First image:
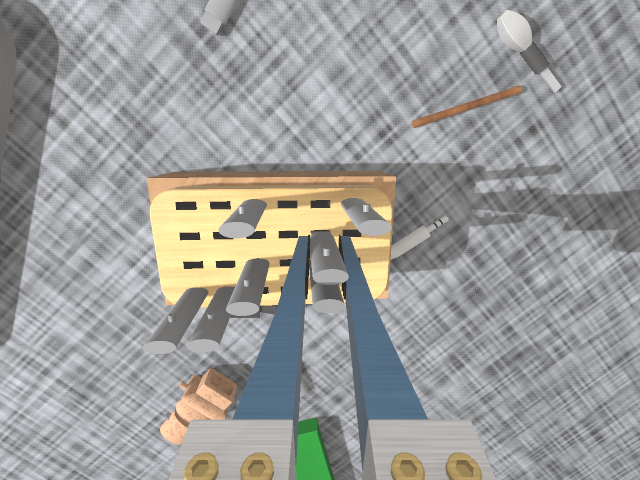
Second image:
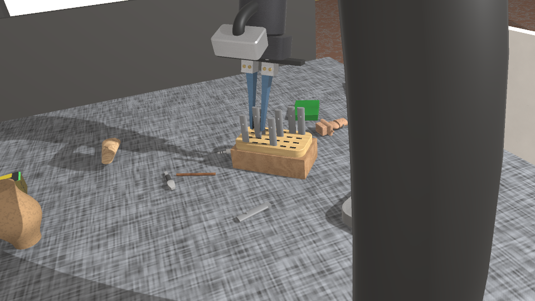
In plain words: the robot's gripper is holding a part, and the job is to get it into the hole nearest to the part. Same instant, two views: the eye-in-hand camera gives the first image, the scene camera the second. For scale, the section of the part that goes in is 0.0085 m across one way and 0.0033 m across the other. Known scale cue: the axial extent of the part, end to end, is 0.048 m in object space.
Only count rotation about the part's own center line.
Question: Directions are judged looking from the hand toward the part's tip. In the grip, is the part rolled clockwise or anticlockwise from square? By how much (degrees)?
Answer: 0°

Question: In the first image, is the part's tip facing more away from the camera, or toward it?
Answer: Away

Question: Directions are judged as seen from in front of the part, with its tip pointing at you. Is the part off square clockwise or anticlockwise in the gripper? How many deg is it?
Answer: 0°
